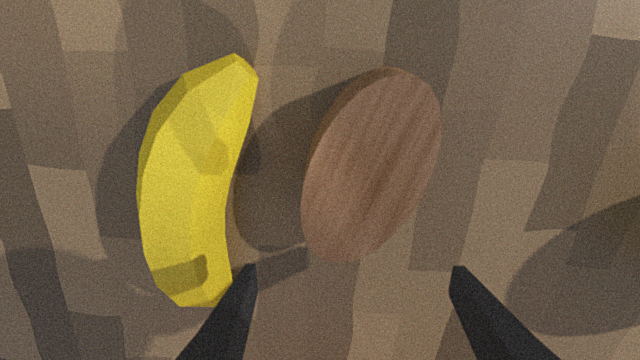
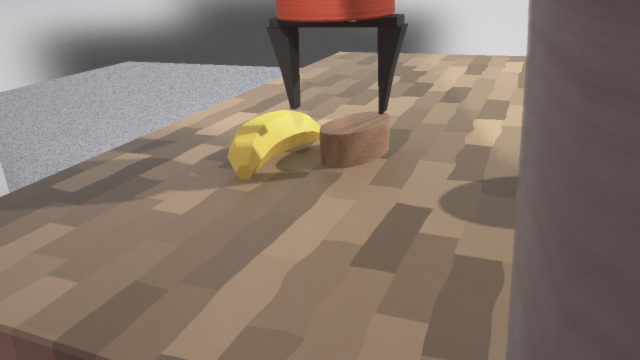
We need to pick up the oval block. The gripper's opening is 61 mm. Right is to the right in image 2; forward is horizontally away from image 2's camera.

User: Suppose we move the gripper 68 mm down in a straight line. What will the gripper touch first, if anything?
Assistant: The table
